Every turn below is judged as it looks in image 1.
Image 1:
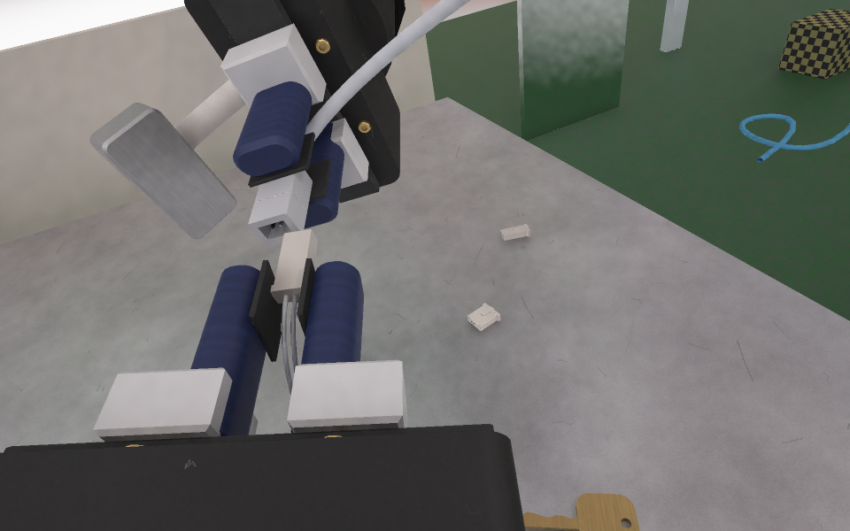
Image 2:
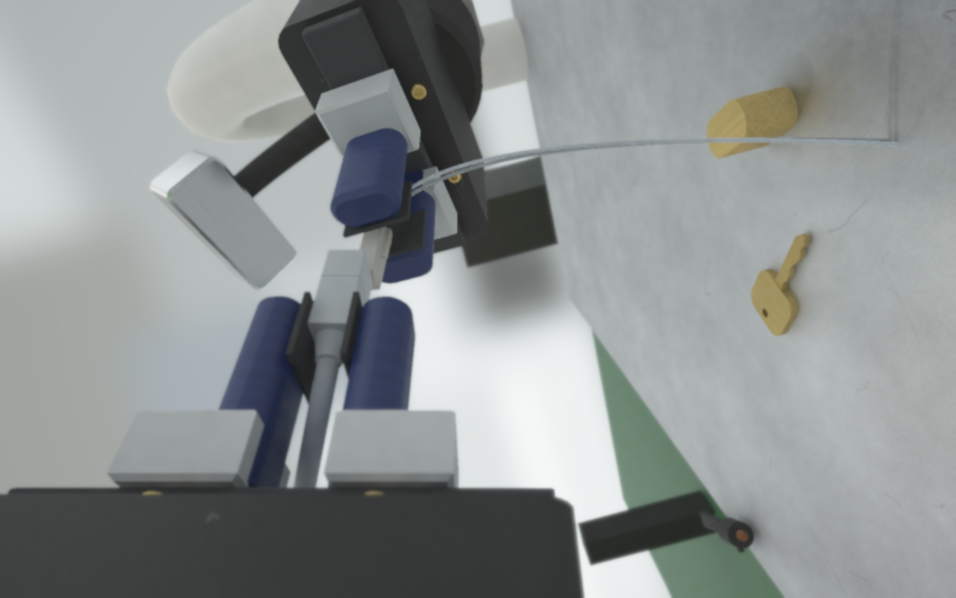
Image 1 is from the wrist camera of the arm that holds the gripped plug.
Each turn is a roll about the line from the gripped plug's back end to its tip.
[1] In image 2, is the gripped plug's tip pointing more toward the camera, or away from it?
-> Toward
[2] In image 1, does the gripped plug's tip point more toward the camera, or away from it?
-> Away
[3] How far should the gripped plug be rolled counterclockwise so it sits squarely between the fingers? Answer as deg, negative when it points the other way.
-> -10
